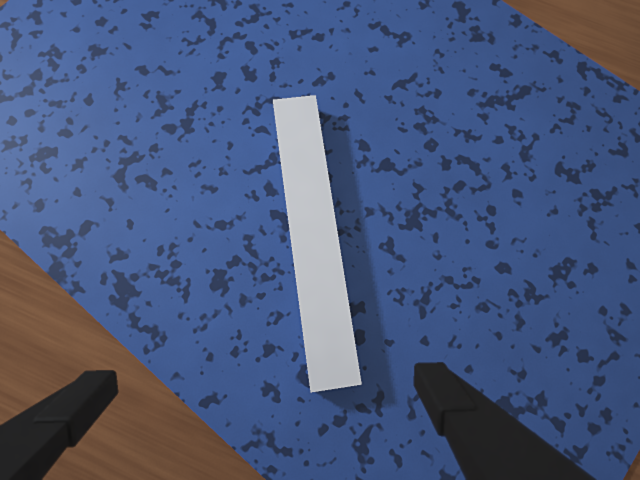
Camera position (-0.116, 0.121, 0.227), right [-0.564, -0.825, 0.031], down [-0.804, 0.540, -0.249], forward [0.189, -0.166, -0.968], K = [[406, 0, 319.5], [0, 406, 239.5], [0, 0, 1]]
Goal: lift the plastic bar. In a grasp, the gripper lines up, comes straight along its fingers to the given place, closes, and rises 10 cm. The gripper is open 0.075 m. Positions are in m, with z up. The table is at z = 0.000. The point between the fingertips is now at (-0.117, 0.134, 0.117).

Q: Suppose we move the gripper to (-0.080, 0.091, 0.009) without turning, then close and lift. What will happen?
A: It's held firmly, and lifts cleanly.

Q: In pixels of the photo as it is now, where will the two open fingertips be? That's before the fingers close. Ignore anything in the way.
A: (246, 257) and (383, 255)

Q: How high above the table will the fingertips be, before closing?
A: 0.009 m
